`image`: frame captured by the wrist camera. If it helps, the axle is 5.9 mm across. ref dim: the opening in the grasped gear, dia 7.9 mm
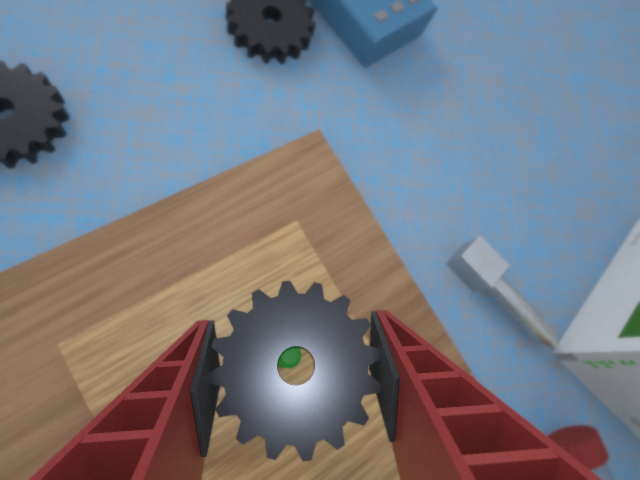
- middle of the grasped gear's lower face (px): (296,366)
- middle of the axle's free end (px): (290,355)
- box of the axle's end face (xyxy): [281, 346, 298, 363]
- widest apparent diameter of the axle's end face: 17 px
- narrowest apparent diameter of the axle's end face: 16 px
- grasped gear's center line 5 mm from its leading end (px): (296,365)
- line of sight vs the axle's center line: 8.6°
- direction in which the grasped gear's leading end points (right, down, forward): [-0.05, 0.31, 0.95]
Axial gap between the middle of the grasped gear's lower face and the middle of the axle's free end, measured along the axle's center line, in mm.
Unclear from nearly end-on: roughly 0 to 11 mm. A side view would help.
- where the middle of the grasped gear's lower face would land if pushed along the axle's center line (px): (292,366)
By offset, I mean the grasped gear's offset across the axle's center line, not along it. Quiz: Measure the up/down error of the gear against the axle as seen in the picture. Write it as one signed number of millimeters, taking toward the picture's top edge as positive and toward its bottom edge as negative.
-2.4 mm
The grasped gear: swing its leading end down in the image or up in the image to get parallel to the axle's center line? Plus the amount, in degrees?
up, 2.3°
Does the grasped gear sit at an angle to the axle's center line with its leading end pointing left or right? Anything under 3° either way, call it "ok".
right
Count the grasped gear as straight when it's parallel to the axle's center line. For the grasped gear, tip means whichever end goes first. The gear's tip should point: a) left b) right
a
